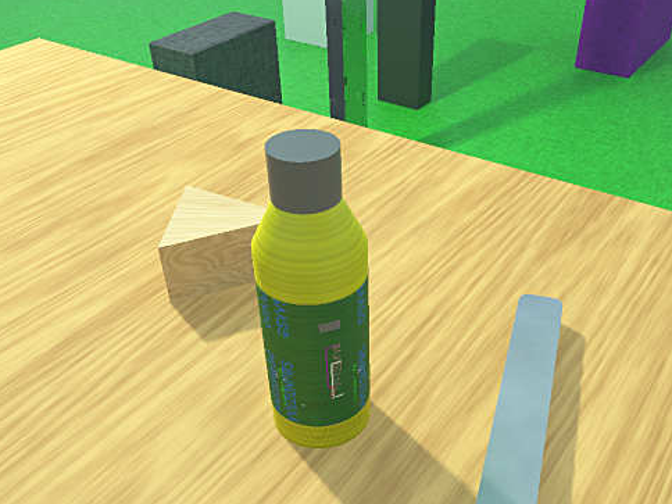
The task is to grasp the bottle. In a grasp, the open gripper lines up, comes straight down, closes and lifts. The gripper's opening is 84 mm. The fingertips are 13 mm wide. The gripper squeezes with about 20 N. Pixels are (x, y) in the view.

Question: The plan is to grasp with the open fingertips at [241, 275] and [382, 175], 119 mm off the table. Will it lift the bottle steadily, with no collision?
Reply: No
